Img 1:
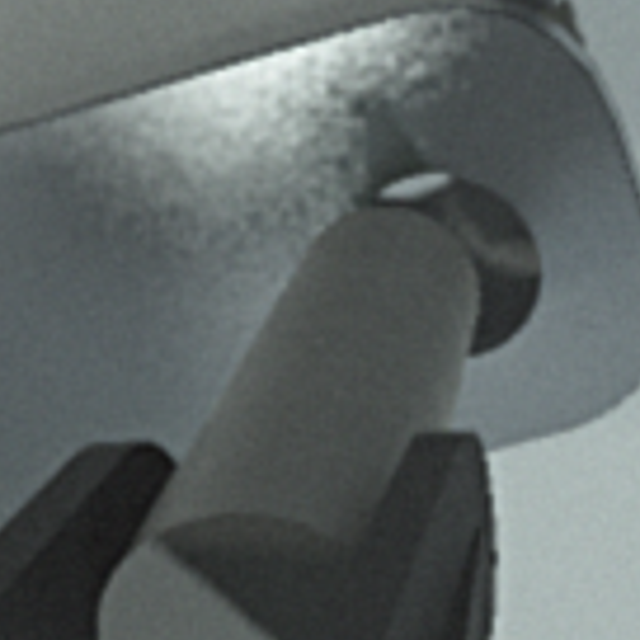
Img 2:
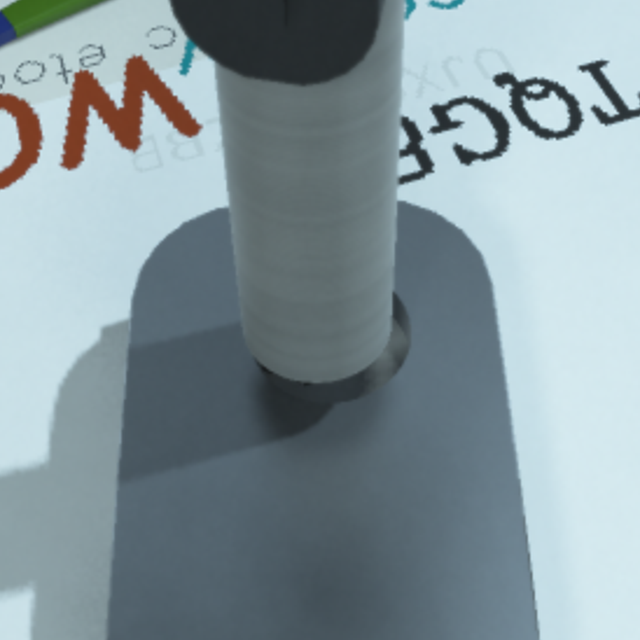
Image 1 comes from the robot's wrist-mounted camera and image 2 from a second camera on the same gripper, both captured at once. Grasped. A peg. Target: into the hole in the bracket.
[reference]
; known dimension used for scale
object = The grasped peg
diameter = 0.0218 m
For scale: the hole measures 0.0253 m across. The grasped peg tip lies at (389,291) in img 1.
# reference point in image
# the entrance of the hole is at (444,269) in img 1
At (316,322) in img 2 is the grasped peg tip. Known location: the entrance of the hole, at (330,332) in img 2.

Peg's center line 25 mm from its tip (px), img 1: (360,366)
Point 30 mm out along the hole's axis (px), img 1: (394,355)
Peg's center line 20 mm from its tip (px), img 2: (313,227)
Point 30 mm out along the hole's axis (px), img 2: (324,211)
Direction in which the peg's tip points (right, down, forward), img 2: [0.01, 0.72, 0.69]
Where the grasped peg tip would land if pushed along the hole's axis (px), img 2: (319,357)
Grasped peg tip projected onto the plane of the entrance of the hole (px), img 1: (406,265)

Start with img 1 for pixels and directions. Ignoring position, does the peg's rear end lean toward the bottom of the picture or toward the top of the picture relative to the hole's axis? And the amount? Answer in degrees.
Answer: 0 degrees

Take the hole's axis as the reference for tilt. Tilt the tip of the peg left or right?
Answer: Right

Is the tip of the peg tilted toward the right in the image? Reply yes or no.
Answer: no

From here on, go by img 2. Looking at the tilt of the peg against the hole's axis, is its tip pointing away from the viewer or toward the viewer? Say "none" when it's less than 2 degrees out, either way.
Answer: Toward

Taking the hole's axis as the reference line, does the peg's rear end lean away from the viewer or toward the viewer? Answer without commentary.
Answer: Away
